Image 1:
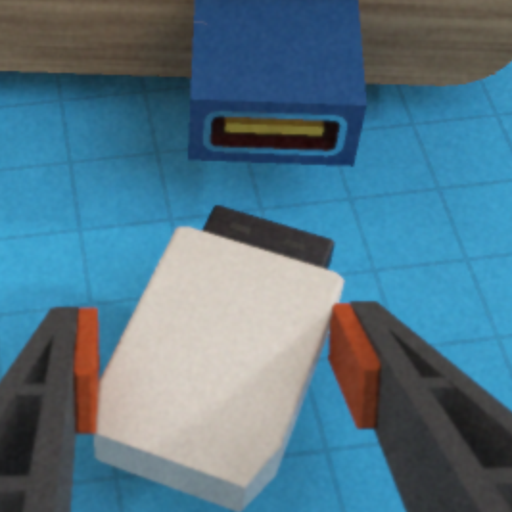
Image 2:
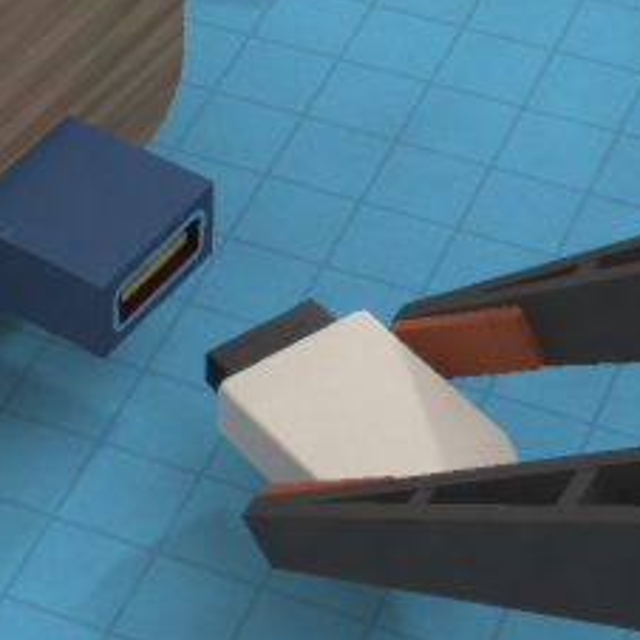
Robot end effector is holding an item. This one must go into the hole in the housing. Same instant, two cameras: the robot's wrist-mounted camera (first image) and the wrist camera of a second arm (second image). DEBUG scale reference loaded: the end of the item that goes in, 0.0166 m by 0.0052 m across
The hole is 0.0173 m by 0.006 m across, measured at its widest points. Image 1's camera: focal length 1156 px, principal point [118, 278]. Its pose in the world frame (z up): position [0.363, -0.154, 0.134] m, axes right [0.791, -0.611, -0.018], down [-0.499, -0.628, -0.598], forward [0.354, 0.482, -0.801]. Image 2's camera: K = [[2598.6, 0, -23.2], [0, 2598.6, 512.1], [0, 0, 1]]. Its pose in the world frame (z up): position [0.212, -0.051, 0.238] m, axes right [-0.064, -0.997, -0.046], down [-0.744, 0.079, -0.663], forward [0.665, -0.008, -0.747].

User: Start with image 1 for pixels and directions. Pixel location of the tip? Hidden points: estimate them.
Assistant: [272, 233]
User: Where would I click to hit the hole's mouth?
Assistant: [274, 133]
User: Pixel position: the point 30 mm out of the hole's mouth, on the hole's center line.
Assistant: [277, 313]
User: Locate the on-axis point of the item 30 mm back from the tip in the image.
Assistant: [192, 417]
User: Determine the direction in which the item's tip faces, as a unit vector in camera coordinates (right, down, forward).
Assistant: [0.39, -0.74, 0.55]
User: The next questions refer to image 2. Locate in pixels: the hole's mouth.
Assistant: [159, 270]
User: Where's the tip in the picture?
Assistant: [258, 339]
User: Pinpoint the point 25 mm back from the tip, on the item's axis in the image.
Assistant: [390, 461]
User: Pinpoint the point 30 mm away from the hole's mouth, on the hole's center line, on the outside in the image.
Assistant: [367, 370]
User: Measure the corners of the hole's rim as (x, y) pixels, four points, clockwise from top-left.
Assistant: [117, 292], [200, 212], [199, 248], [118, 328]
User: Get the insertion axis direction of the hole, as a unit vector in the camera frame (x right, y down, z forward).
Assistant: [-0.79, -0.44, 0.44]
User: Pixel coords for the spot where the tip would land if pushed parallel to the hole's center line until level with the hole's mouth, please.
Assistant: [158, 290]
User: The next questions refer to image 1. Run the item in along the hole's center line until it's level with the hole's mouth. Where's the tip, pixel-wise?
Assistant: [271, 150]
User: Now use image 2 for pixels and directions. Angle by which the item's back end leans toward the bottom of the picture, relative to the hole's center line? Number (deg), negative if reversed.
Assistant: 14
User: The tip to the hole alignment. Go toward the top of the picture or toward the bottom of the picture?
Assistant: up
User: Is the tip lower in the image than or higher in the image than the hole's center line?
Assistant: lower
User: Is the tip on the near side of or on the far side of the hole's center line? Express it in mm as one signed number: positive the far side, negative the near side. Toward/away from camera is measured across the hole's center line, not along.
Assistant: 2.5
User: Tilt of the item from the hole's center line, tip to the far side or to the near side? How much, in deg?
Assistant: far side, 13 degrees
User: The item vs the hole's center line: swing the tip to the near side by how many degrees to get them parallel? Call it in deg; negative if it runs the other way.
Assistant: 13
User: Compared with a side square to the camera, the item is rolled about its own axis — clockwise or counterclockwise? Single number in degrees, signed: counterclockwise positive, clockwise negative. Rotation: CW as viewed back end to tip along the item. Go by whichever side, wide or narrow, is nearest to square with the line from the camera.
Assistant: -33
